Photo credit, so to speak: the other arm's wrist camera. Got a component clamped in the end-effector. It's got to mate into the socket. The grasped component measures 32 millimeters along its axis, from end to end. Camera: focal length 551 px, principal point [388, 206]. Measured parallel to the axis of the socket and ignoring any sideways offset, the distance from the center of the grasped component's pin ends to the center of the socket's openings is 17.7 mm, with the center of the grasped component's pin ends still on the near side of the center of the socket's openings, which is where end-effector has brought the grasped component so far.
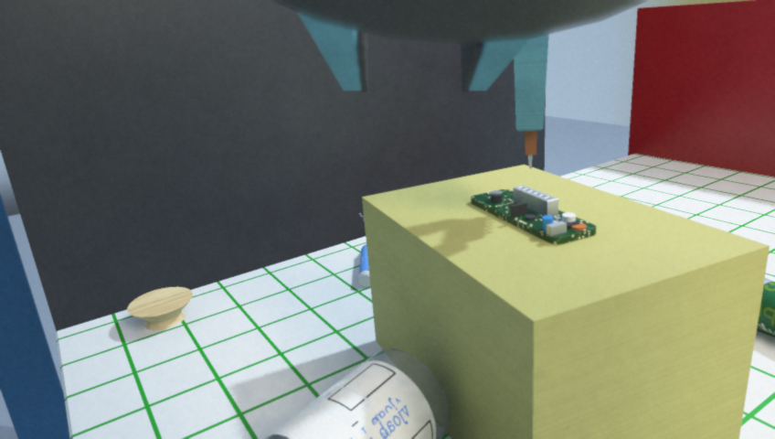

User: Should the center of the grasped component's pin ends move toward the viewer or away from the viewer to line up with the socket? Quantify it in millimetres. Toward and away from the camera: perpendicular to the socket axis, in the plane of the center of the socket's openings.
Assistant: 2.9 mm toward

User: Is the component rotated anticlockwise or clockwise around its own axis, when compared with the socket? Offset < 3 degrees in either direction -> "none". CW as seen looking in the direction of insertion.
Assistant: Clockwise

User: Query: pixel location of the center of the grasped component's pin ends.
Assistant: [530, 162]

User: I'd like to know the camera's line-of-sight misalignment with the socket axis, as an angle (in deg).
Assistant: 72

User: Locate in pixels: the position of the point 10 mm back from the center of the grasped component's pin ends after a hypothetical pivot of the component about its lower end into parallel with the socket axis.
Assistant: [530, 146]

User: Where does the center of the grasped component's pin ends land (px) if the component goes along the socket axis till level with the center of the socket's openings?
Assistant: [529, 191]
